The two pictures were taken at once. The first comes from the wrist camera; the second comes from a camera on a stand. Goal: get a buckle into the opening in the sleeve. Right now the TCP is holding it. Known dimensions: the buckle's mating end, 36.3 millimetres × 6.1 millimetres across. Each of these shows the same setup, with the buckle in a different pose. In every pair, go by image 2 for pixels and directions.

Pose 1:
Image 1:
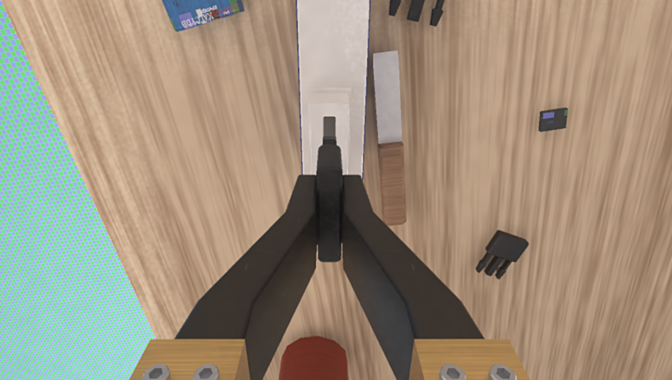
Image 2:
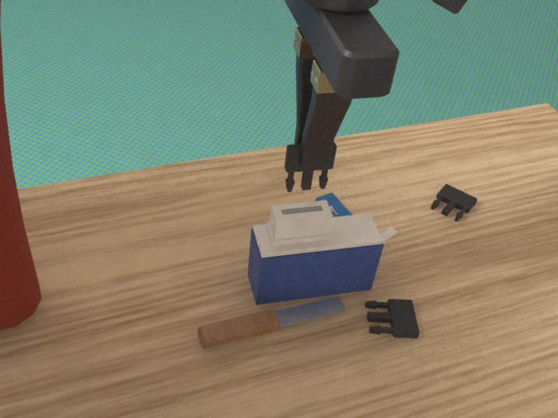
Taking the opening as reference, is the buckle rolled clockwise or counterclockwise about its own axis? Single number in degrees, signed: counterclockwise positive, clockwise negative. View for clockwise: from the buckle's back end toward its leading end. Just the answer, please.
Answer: 0
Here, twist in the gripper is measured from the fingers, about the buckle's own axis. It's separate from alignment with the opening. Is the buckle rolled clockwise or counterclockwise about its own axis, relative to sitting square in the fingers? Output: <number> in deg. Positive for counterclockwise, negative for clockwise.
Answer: 0
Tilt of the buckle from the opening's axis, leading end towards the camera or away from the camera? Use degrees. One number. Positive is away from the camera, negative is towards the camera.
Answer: 0
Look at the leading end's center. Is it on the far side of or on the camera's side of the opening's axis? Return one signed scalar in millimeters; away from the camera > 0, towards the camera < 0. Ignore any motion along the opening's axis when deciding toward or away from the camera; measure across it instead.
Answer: 0
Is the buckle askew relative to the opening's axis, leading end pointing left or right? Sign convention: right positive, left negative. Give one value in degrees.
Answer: 0

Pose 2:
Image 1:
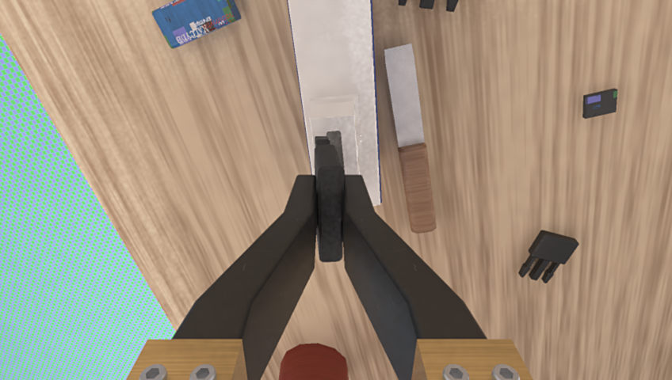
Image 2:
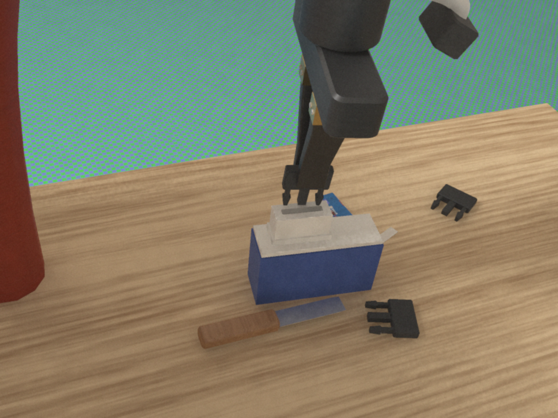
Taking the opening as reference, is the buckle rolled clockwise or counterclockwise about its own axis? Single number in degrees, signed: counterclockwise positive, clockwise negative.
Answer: -6
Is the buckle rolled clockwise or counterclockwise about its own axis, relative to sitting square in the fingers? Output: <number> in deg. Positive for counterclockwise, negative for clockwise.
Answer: 0
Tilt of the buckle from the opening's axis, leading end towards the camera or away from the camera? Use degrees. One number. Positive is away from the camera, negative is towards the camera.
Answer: 8
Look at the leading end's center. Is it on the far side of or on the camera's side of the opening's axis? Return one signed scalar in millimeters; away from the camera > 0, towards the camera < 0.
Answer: 7
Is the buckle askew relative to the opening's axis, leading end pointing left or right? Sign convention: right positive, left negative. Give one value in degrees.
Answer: -4

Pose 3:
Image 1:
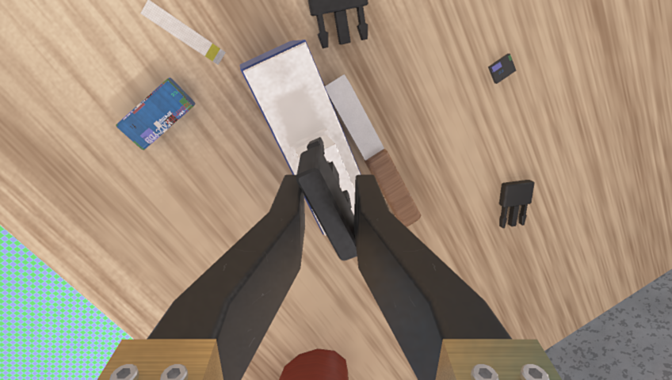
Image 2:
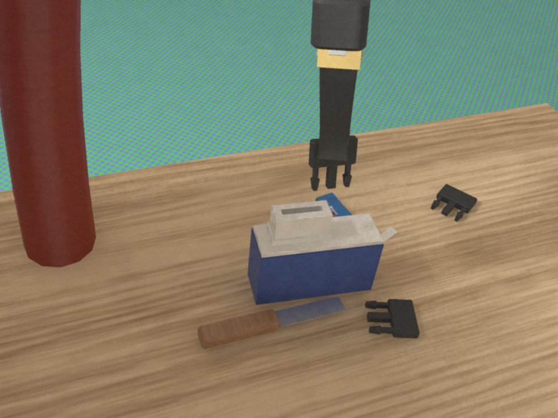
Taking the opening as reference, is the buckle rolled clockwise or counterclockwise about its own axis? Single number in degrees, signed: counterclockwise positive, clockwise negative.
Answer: 2
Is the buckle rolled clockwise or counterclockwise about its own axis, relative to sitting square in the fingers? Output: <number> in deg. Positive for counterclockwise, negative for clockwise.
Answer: 25
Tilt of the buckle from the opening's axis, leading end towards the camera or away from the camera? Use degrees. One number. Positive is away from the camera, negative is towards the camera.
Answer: -13
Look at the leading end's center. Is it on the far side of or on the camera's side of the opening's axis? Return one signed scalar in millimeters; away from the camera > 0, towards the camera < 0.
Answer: 9
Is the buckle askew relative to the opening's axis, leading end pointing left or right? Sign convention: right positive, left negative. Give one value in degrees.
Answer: 5
